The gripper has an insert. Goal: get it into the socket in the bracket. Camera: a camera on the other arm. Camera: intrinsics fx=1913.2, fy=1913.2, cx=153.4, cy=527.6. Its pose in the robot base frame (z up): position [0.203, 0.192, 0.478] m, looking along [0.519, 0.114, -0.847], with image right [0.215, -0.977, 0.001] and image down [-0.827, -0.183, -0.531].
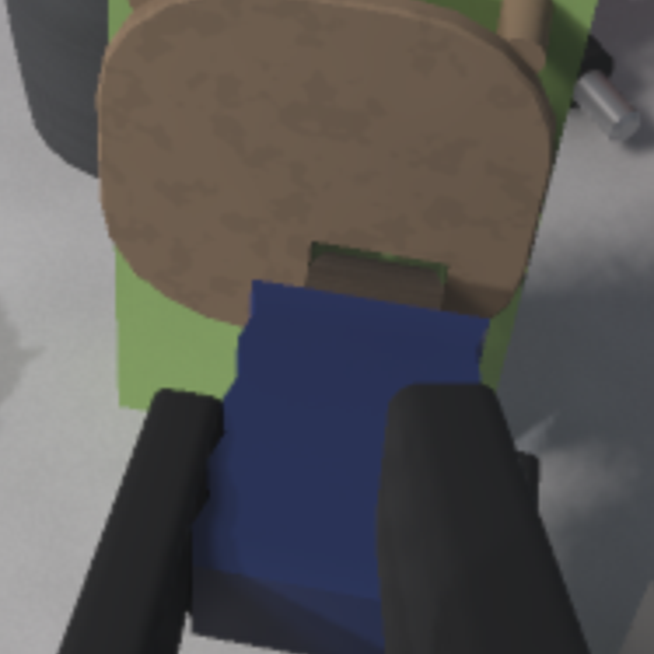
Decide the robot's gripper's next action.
It's lined up and straight, so guide it straight in.

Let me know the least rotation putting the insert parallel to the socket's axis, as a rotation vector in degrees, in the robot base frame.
[0, 0, 0]

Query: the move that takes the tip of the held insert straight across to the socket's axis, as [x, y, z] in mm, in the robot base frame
[0.0, 0.1, 0.2]

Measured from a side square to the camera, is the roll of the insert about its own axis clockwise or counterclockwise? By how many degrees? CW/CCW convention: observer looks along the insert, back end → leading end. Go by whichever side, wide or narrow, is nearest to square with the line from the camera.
counterclockwise, 2°

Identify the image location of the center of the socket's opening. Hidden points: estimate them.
(376, 272)

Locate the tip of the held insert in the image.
(377, 274)

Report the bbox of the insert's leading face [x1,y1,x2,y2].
[322, 250, 433, 298]

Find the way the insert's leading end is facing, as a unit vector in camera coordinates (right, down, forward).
[0.21, -0.83, 0.52]

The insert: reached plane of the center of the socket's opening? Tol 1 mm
yes

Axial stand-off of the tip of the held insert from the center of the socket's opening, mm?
0.2 mm

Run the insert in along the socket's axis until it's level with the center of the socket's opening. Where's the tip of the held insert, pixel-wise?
(377, 273)
